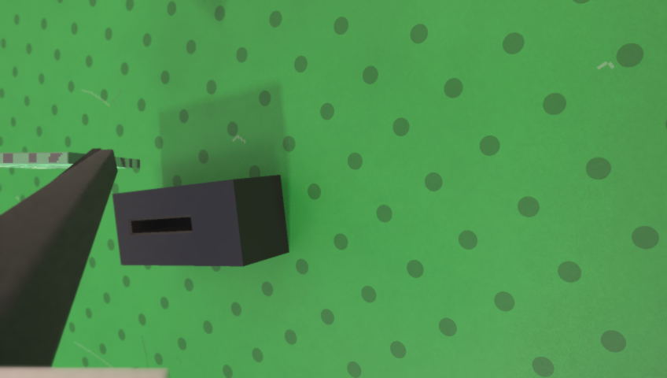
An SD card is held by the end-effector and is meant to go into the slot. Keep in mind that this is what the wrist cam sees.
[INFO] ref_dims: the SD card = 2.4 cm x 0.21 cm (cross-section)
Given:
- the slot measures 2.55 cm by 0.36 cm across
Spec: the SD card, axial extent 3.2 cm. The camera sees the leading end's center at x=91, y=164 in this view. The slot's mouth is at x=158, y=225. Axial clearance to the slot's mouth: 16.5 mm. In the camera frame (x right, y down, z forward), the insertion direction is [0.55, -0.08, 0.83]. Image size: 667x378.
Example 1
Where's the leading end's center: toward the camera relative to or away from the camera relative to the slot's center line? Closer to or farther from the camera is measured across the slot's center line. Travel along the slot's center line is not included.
away
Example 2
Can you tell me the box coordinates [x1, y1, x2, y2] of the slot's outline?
[129, 217, 191, 233]
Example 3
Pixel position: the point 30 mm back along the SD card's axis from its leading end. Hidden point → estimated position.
x=10, y=158
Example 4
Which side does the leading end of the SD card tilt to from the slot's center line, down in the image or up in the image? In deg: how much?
down, 1°
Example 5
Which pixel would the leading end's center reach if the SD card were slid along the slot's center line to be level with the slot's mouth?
x=149, y=161
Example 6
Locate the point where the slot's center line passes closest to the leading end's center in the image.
x=102, y=235
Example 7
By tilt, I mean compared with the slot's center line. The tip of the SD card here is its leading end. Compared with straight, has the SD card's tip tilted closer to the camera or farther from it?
Farther from the camera.
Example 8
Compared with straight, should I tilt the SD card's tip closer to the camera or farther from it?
Closer to the camera.
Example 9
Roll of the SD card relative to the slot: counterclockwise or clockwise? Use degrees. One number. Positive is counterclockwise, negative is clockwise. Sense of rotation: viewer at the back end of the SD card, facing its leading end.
-6
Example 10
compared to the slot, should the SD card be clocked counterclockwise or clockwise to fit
counterclockwise
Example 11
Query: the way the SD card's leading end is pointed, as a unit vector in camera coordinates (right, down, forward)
[0.03, -0.02, 1.00]
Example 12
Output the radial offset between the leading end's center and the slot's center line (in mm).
18 mm
